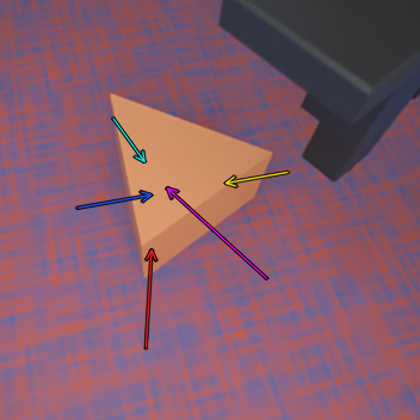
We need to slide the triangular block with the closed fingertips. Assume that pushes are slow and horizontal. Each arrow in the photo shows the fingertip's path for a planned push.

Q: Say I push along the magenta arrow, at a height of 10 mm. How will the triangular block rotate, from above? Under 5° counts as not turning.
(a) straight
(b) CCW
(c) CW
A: a
